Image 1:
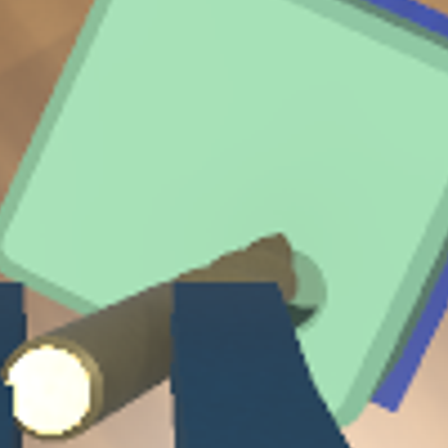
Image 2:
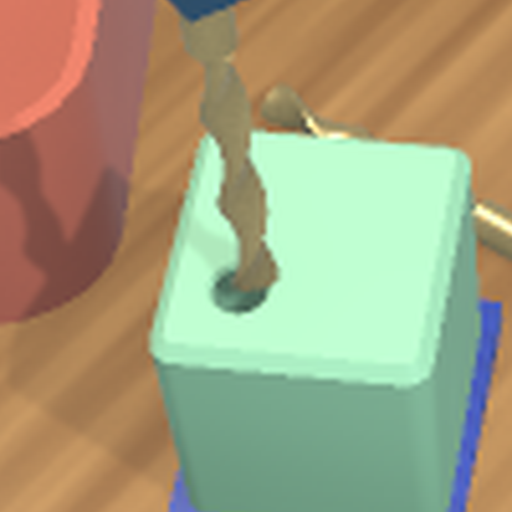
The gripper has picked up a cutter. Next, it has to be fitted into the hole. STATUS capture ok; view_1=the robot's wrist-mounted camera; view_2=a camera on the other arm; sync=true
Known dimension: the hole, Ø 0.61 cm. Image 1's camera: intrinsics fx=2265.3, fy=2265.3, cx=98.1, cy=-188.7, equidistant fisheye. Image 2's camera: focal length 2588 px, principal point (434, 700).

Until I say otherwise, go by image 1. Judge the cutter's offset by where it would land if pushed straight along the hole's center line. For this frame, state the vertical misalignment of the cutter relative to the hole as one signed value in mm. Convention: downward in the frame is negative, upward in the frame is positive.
+2.0 mm
